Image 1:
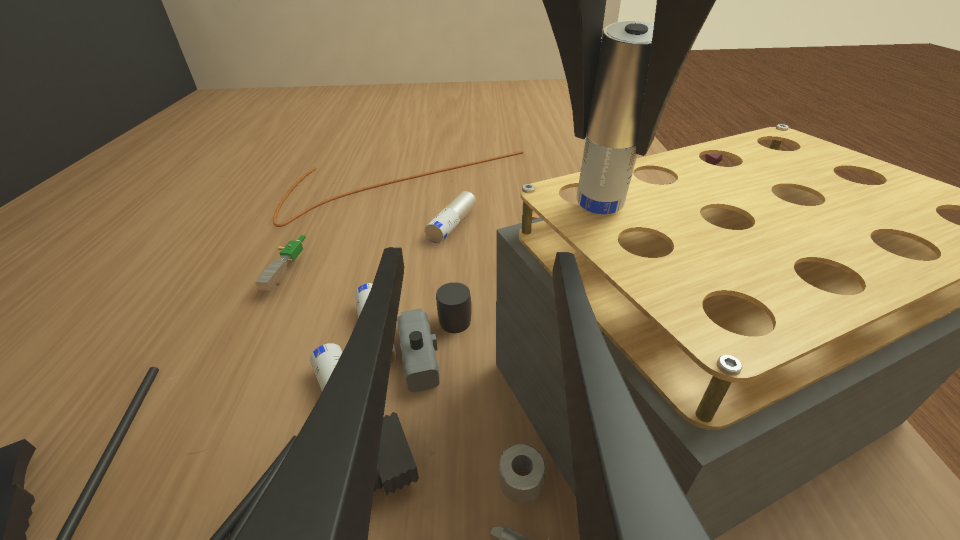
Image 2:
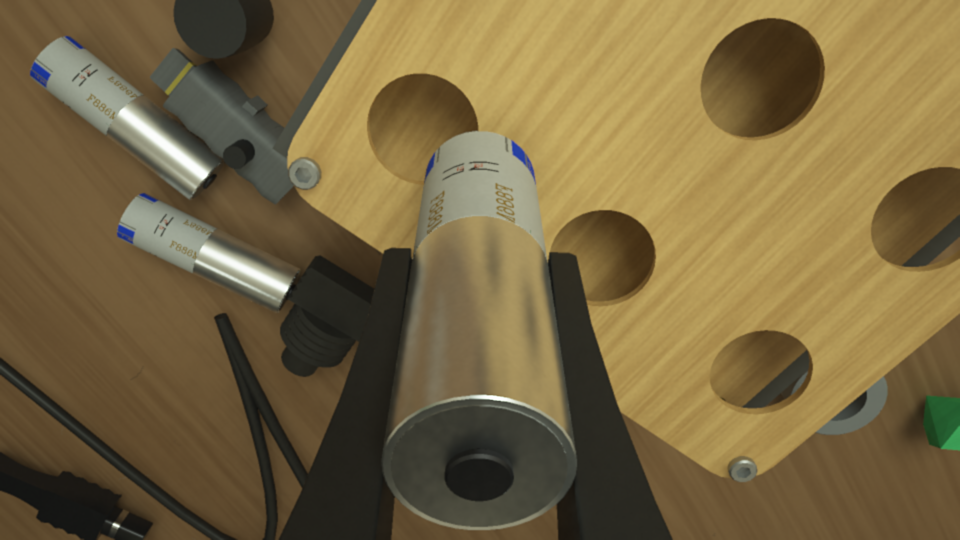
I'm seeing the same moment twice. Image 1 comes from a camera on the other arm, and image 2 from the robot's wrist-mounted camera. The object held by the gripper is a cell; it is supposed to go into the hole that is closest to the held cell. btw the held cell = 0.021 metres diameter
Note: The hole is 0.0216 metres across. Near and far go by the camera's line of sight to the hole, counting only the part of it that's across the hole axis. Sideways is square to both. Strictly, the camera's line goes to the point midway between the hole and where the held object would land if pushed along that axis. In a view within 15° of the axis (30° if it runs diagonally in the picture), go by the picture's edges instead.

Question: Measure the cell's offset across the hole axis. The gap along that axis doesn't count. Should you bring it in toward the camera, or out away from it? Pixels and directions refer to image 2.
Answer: In toward the camera
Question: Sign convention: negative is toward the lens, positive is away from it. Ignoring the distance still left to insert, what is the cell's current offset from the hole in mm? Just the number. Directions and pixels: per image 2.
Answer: 4.0
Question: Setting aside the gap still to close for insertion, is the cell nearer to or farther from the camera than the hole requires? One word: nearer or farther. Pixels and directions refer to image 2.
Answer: farther
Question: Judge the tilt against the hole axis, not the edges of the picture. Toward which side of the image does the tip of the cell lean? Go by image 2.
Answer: Left
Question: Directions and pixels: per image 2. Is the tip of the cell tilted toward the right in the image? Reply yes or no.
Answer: no
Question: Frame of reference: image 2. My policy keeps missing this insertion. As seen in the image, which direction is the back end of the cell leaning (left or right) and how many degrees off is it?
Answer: Right, 6.5 degrees
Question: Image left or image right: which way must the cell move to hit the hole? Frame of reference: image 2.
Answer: Image left
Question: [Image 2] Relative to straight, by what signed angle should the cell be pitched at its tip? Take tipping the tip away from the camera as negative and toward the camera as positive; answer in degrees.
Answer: -6.0°
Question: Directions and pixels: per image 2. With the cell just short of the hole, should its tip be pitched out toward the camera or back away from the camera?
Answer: Back away from the camera
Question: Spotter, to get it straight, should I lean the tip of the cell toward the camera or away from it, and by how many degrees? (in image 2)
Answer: Away from the camera, 6.0°
